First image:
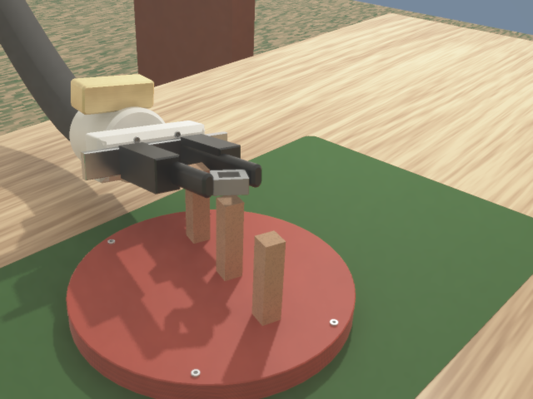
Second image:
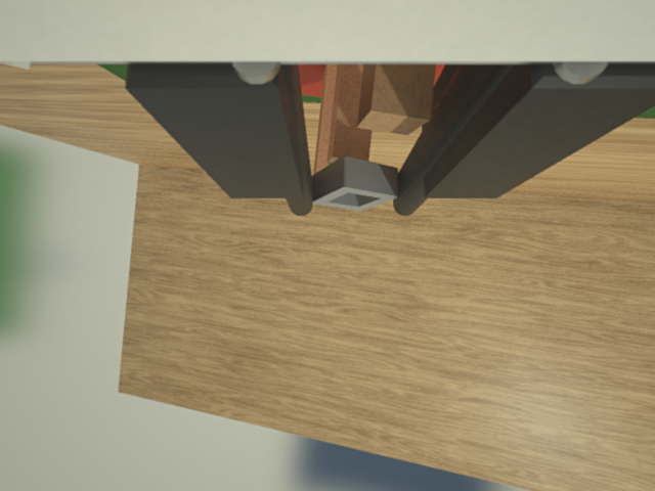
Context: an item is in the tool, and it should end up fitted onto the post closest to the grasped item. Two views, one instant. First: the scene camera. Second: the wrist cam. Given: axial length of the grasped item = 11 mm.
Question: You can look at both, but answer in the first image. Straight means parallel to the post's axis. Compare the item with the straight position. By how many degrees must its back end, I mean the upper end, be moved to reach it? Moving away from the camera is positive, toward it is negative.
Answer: -12°
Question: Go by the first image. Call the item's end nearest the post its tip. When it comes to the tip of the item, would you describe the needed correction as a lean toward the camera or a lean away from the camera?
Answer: Away
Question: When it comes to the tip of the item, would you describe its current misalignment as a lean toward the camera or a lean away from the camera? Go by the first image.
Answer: Toward
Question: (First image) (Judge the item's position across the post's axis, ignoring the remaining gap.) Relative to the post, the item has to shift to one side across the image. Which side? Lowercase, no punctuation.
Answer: right
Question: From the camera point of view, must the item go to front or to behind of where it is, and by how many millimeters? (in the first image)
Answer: To front, 5.4 mm
